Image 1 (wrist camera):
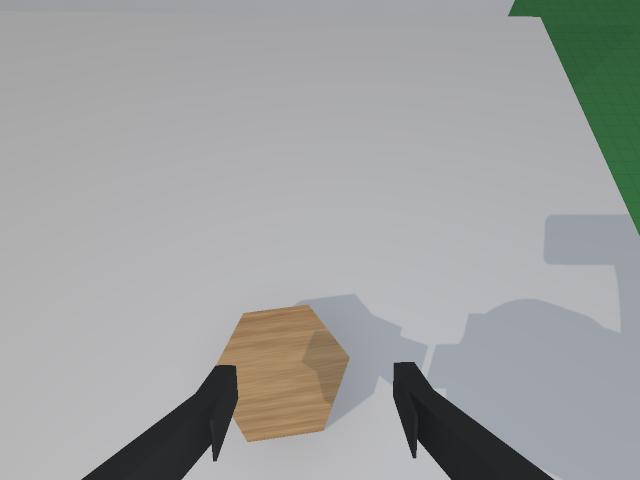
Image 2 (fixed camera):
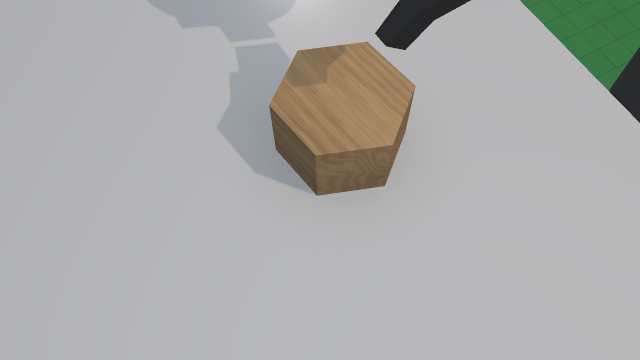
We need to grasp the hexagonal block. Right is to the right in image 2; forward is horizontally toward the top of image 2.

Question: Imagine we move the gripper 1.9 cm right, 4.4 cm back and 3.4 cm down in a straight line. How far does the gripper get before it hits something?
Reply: All the way
